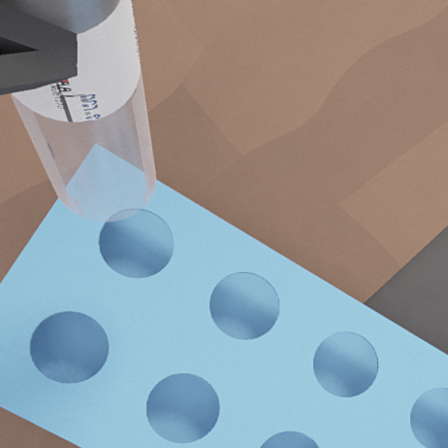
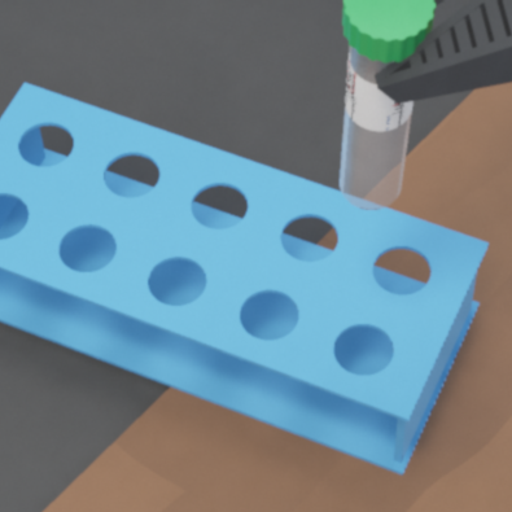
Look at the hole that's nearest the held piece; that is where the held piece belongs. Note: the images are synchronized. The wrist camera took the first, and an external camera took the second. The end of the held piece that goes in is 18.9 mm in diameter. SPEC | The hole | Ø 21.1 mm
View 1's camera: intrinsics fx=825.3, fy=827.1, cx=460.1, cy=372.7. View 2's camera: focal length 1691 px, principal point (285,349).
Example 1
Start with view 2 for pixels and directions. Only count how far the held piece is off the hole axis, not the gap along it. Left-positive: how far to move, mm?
-0.7 mm

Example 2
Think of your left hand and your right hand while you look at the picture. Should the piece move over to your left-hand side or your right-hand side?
It should move over to the right-hand side.

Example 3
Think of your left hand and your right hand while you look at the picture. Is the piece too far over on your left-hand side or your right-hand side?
It's too far over on the left-hand side.

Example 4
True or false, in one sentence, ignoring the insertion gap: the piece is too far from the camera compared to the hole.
True, it is too far from the camera.

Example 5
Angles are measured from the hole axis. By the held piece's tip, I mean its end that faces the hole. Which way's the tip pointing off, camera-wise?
Away from the camera.

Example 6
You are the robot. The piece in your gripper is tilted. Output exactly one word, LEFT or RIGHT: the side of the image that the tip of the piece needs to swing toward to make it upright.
RIGHT
